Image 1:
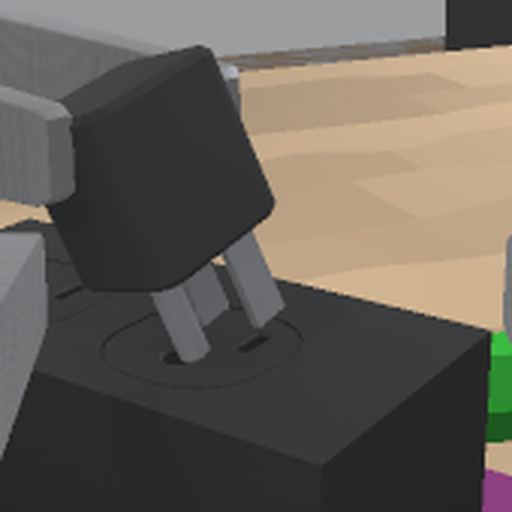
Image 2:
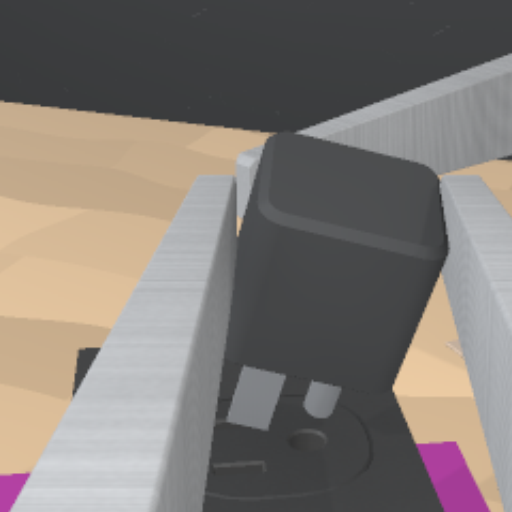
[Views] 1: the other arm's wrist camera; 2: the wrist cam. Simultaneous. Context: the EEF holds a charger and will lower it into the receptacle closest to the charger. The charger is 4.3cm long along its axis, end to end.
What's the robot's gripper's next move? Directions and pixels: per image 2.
Swing the charger's tail end 14.3° to the left and 16.8° away from the viewer, pivoting on its tip. Twist it 7.7° anticlockwise, as seen from its tail end. Move the charger 2 mm to the left and 6 mm toward the viewer. Then push it straight in.
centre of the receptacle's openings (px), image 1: (202,343)
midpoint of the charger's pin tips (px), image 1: (221,335)
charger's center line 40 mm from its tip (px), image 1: (116,102)
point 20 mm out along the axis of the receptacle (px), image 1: (200,225)
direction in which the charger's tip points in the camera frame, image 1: [0.38, 0.89, 0.27]
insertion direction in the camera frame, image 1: [0.01, 0.96, 0.29]
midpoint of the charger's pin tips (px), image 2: (281,401)
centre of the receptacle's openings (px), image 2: (269,442)
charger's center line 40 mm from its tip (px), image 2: (351,202)
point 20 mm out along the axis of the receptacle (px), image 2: (267,323)
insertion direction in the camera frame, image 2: [0.00, 0.96, 0.27]
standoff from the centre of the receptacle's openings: 4 mm
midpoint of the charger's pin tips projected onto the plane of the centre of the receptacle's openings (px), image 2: (281,422)
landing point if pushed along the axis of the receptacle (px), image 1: (221,357)
